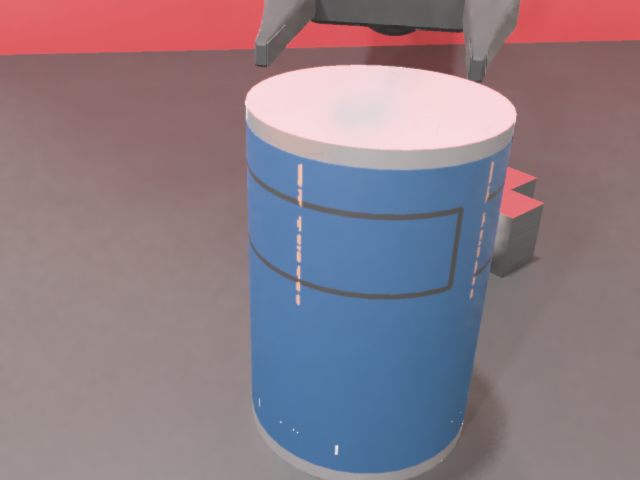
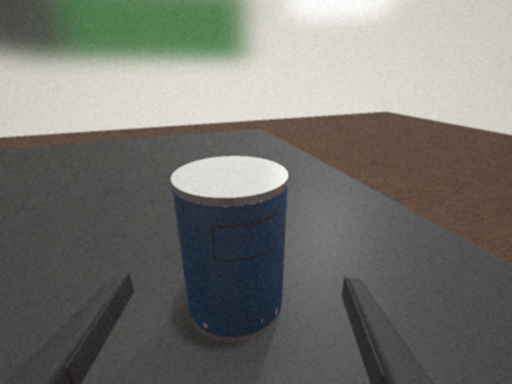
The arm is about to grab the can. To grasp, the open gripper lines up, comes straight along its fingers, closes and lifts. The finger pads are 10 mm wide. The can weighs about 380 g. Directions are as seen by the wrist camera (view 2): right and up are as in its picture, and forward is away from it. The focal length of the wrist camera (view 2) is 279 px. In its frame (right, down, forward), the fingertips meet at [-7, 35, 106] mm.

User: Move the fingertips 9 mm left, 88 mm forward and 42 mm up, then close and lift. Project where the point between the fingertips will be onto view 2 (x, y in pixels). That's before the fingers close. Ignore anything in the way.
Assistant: [232, 181]

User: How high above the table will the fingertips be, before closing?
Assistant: 100 mm

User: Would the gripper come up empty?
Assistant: No

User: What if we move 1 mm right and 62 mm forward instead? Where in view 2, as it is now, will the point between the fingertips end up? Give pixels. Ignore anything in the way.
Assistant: [245, 250]

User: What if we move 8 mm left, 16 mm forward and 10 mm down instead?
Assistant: [220, 293]

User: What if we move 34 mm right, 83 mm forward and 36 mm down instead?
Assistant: [295, 297]

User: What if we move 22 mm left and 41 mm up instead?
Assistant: [177, 174]

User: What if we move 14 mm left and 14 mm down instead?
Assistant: [199, 321]

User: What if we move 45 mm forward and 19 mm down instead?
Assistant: [241, 291]

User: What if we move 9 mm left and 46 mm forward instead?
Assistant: [225, 256]

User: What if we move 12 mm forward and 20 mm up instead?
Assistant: [238, 228]
